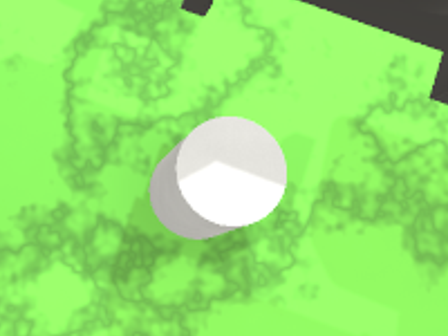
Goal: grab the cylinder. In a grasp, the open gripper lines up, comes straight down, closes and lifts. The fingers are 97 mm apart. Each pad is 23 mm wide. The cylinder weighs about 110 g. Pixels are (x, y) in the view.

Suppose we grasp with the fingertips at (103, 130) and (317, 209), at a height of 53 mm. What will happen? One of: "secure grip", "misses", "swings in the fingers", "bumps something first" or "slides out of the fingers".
secure grip
